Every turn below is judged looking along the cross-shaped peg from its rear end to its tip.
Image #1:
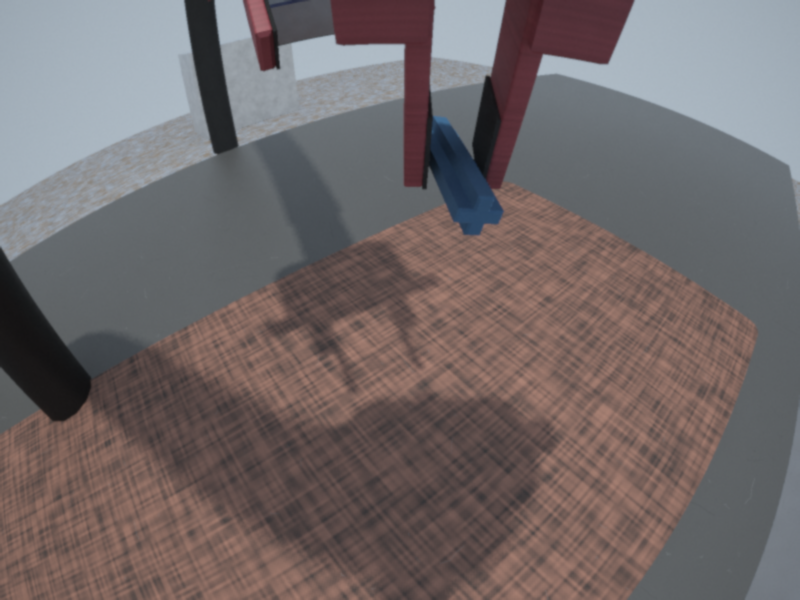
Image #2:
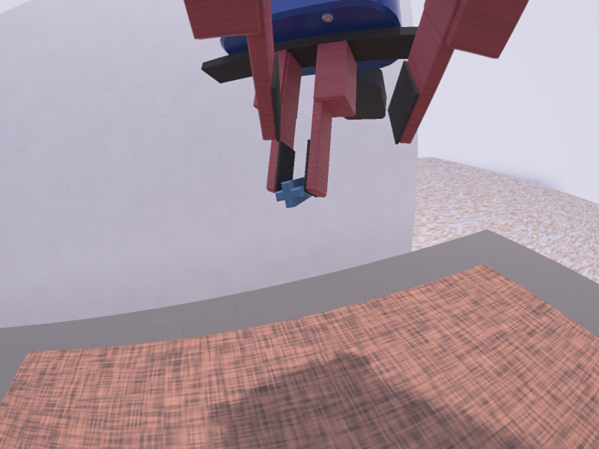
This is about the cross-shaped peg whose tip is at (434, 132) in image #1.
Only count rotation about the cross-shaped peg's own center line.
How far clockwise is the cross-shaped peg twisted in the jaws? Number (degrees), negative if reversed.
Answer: 10

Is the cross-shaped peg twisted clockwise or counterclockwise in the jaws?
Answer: Clockwise
